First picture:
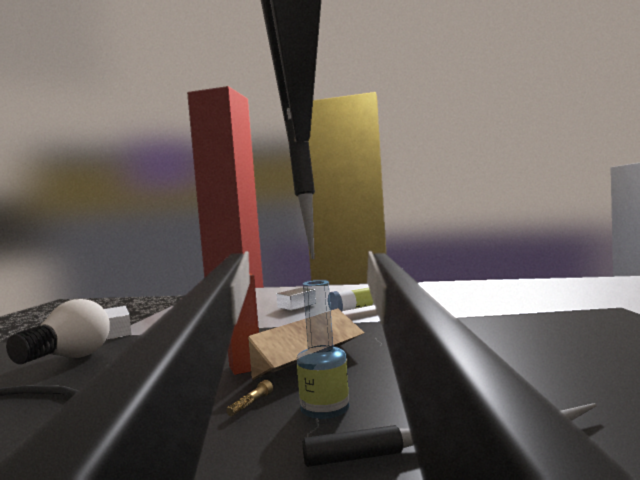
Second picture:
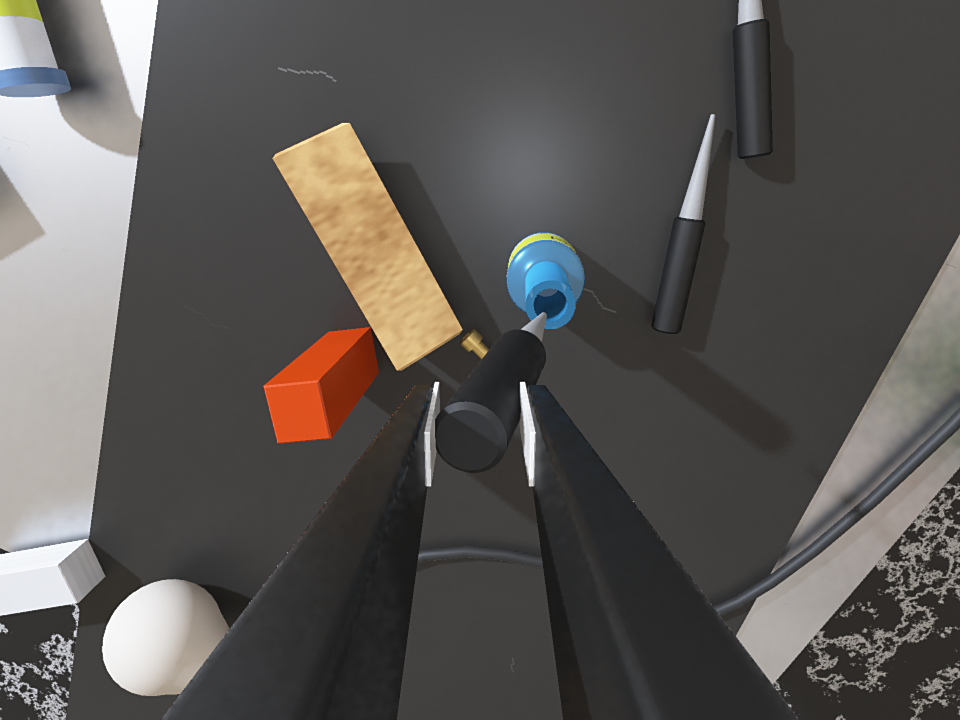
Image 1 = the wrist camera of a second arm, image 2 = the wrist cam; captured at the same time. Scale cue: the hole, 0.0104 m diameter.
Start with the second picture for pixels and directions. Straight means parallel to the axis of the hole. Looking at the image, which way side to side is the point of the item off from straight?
Right
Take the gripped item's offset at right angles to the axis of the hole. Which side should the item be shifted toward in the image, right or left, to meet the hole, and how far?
Right, 3 mm
